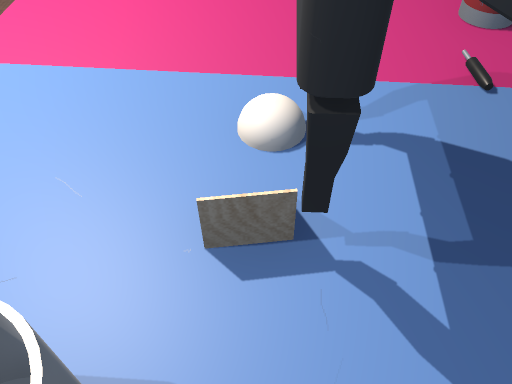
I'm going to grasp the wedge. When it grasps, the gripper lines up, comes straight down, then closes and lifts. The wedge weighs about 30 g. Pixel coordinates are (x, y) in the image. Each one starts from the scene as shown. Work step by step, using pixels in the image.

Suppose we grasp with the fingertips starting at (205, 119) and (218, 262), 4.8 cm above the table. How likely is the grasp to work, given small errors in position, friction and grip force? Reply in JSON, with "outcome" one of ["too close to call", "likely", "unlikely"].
Way in: clear.
Between the pads: nothing. They close 0.4 cm short of it.
Answer: {"outcome": "unlikely"}

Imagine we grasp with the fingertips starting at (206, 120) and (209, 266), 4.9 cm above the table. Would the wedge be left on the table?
Way in: clear.
Between the pads: nothing. They close 0.5 cm short of it.
Answer: Yes.
